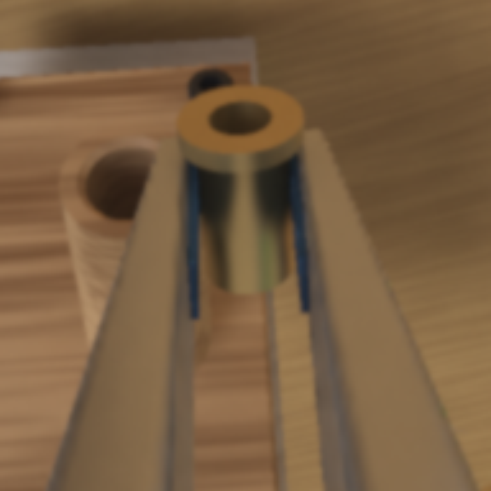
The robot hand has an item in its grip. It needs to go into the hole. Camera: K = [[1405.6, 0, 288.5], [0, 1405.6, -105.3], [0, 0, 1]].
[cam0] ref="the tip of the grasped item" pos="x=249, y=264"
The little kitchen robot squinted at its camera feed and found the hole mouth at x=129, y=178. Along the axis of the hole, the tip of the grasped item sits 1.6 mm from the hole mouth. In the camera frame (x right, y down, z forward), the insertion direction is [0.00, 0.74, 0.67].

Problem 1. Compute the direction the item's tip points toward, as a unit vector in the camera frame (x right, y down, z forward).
[0.04, 0.92, 0.39]
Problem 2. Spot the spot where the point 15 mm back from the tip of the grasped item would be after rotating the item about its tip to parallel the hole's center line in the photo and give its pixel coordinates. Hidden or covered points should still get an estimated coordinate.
x=245, y=168
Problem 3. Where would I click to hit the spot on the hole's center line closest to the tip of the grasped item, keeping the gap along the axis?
x=128, y=168
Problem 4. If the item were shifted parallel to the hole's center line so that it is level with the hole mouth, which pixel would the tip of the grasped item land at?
x=249, y=274
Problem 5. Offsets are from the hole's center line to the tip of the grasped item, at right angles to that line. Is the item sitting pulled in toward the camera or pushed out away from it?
Pulled in toward the camera, 12.7 mm.
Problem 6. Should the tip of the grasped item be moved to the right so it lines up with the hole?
no
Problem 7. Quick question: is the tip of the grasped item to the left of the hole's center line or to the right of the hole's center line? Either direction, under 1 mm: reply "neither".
right
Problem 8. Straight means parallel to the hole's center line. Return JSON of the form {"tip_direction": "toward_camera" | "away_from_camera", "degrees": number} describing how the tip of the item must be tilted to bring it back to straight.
{"tip_direction": "away_from_camera", "degrees": 19.6}
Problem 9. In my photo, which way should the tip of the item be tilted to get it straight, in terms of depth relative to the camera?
Away from the camera
